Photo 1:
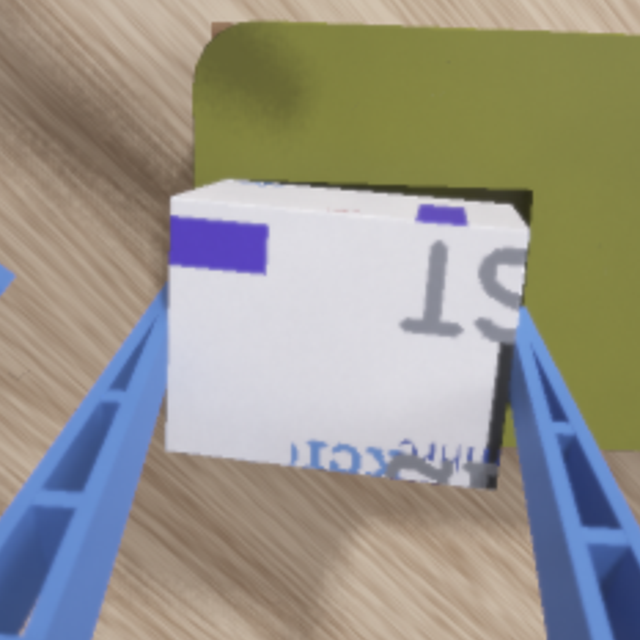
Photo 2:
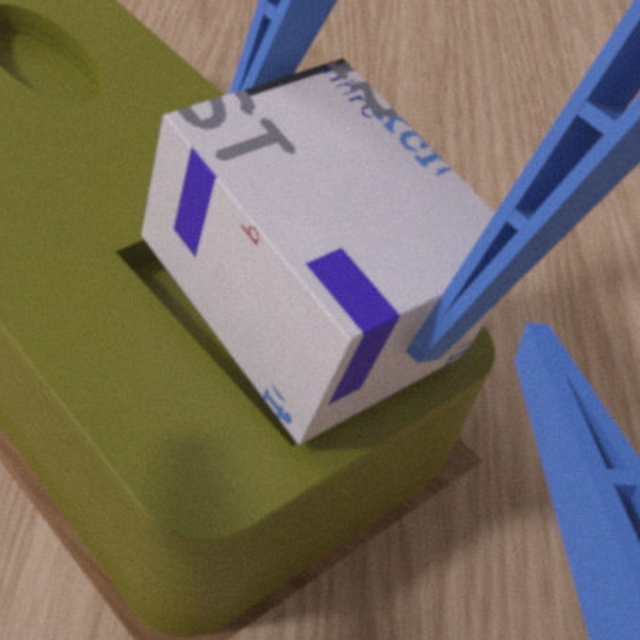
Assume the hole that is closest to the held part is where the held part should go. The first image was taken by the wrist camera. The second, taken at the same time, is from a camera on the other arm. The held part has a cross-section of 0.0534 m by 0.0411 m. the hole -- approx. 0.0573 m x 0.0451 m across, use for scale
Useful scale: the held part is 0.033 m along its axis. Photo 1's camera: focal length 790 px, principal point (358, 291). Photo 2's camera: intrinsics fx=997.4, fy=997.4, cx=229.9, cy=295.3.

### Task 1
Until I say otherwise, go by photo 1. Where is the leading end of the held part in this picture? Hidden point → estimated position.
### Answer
(358, 298)

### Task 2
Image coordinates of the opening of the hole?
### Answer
(381, 298)

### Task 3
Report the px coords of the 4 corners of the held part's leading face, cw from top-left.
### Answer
(228, 179), (511, 204), (485, 414), (220, 384)

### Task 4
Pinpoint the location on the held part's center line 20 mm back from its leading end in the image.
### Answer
(346, 325)

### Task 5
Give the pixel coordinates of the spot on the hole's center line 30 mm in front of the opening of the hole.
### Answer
(387, 342)

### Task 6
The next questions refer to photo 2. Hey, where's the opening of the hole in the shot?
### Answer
(285, 297)

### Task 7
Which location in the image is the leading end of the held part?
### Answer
(300, 295)

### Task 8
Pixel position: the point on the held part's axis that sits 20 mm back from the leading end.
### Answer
(327, 229)

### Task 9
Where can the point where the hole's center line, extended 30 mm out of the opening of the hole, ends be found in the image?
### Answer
(312, 185)

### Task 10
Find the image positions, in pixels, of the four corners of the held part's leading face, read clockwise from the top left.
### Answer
(141, 236), (302, 174), (462, 356), (298, 445)

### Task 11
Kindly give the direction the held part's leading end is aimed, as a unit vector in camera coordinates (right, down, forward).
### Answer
[-0.19, 0.60, 0.78]

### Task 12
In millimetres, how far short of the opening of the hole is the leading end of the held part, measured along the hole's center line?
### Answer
5.3 mm

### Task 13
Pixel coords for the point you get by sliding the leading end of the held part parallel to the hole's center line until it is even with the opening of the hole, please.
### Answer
(295, 313)

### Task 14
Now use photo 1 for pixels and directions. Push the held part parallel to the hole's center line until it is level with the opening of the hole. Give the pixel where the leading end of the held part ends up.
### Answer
(358, 292)

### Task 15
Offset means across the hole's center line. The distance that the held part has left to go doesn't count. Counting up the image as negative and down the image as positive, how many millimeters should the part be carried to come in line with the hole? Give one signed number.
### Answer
+1.2 mm

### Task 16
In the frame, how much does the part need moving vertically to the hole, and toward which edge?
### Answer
1.2 mm, toward the bottom edge

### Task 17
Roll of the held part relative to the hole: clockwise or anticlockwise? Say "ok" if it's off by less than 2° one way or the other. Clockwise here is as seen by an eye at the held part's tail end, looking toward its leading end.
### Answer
Clockwise

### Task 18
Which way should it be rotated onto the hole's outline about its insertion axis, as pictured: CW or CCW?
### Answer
CCW

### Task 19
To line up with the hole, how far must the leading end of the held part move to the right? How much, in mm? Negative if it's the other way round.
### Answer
+4.4

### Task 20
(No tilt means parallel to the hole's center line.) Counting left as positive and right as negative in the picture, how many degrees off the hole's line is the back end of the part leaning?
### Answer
6.4°

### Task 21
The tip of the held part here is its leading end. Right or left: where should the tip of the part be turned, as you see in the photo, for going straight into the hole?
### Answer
left

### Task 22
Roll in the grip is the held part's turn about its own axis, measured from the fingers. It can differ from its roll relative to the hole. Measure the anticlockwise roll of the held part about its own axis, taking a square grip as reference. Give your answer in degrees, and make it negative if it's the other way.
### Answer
0.0

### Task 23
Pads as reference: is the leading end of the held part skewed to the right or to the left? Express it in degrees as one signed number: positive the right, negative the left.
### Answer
+6.4

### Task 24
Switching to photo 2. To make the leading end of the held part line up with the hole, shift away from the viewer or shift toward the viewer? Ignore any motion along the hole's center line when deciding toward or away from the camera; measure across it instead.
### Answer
Away

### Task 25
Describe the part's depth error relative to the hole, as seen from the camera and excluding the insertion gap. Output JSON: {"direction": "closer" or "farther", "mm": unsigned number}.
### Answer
{"direction": "closer", "mm": 3.7}
